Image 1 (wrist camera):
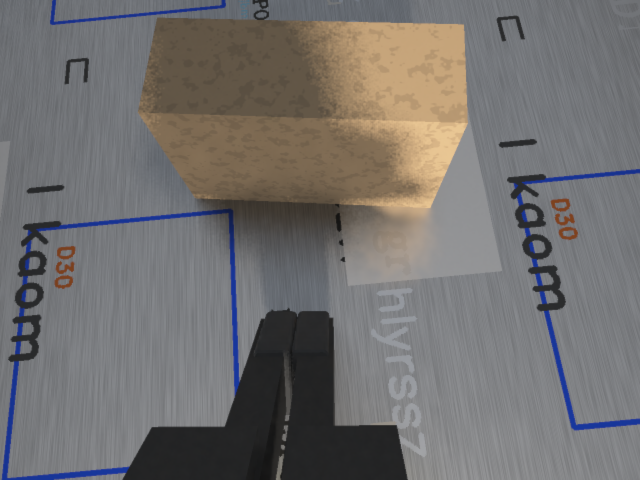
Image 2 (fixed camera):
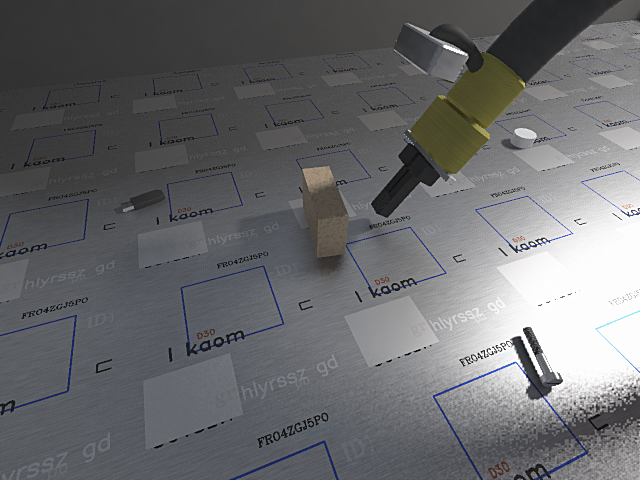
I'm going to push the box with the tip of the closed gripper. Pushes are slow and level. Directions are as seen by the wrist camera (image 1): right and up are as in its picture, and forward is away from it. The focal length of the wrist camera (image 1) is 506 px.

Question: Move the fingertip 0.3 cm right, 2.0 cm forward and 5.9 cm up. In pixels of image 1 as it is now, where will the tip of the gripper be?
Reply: (311, 149)

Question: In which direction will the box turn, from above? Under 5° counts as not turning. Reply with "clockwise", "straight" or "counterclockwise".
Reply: straight

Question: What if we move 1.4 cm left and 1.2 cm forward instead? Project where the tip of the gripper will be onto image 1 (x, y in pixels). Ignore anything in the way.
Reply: (256, 331)

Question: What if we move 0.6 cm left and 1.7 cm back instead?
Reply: (273, 353)

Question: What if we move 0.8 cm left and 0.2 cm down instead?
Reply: (271, 347)
